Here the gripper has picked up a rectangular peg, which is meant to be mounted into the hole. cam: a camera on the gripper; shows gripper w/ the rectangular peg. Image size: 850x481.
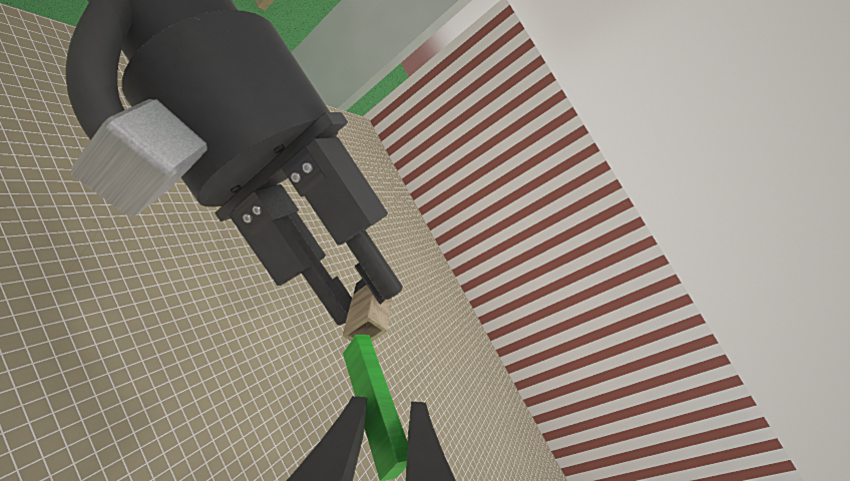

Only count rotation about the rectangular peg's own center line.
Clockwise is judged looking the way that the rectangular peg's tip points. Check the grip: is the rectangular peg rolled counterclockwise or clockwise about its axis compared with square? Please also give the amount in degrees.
28 deg clockwise
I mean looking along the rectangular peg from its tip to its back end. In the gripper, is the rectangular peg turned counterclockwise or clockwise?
Counterclockwise
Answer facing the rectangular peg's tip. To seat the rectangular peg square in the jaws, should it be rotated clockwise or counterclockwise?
Clockwise
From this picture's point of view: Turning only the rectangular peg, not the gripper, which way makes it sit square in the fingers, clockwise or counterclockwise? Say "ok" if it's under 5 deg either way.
Counterclockwise
